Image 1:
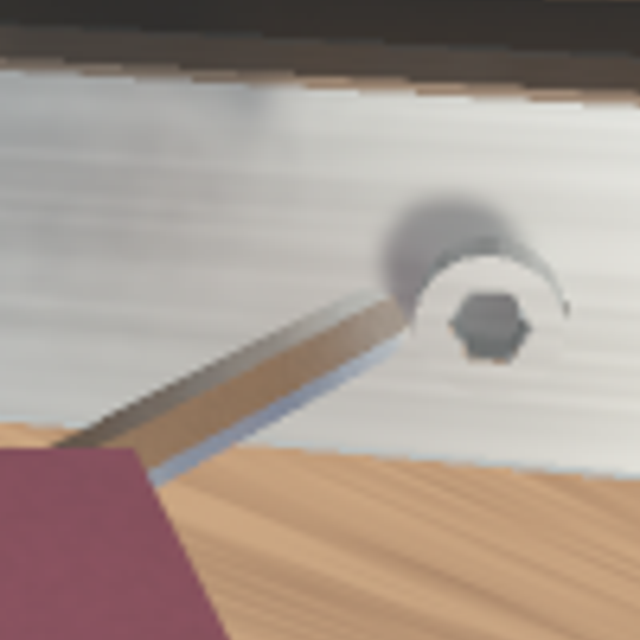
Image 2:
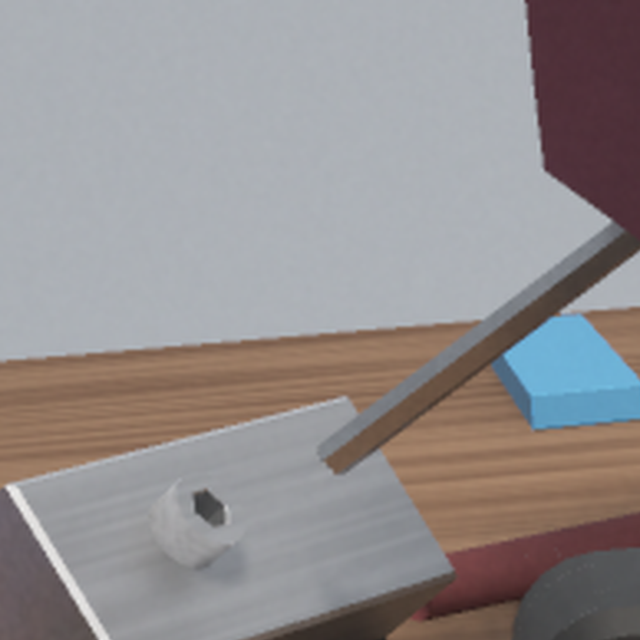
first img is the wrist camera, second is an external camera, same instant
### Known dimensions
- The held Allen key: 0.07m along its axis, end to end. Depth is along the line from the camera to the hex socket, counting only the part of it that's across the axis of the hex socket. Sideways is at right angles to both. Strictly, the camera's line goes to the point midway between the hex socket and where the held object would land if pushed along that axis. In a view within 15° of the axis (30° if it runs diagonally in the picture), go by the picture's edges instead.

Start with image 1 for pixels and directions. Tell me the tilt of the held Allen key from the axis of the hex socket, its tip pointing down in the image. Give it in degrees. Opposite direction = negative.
-2
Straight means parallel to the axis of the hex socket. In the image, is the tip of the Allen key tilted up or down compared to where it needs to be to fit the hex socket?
up
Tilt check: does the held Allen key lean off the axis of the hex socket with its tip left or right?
Right
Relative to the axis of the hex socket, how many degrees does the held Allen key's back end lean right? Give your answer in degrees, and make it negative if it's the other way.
-22
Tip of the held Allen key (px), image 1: (378, 321)
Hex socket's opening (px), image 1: (489, 327)
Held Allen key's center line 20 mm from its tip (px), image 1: (183, 424)
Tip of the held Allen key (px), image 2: (328, 462)
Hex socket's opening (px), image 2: (211, 508)
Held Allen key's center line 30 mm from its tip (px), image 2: (578, 272)
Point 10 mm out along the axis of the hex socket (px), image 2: (273, 452)
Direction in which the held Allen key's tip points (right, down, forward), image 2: [-0.80, 0.55, 0.25]
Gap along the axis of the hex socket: 10.6 mm
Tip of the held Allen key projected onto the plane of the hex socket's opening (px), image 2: (262, 520)
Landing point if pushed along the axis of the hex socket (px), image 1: (390, 272)
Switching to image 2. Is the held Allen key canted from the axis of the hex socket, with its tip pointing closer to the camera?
Yes
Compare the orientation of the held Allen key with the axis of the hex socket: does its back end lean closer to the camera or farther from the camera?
Farther
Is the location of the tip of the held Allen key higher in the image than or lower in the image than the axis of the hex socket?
Lower
